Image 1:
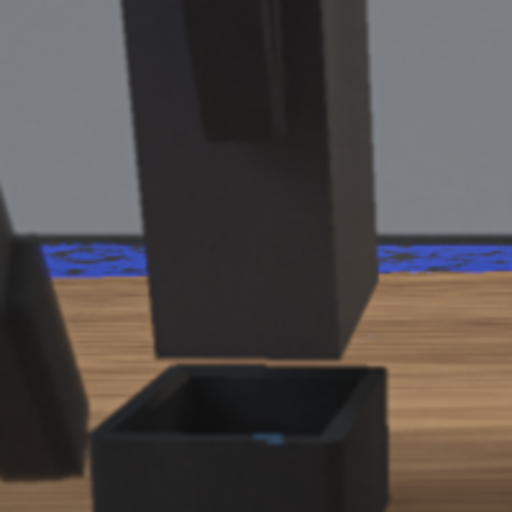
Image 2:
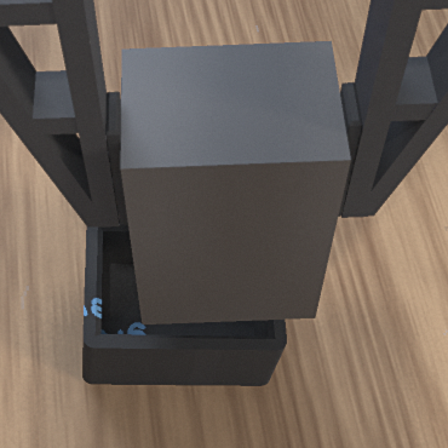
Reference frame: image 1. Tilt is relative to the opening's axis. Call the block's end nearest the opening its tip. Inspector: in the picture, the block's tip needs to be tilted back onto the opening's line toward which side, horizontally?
Left
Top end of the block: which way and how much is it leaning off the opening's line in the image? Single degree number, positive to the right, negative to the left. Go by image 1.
-2°
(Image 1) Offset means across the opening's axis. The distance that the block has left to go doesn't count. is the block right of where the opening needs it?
yes
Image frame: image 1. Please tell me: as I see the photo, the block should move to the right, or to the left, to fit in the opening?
To the left
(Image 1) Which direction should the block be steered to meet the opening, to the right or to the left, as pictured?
It should be steered to the left.
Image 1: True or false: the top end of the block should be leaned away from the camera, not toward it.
True
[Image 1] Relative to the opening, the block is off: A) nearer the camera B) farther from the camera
B
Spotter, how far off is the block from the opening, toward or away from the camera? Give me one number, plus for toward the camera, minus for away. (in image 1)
-5.9 mm
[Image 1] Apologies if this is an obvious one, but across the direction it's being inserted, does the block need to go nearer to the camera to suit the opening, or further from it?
nearer
